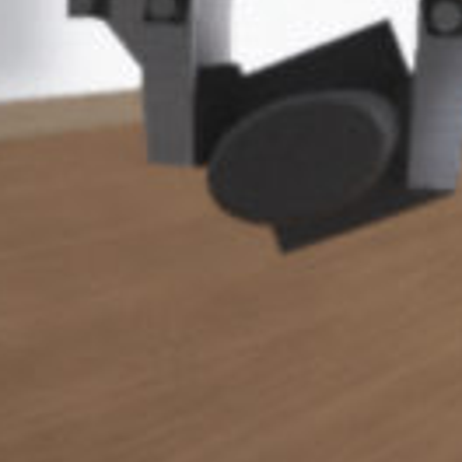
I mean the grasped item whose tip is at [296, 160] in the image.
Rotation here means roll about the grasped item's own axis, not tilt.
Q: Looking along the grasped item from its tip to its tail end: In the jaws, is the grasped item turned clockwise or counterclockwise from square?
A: counterclockwise
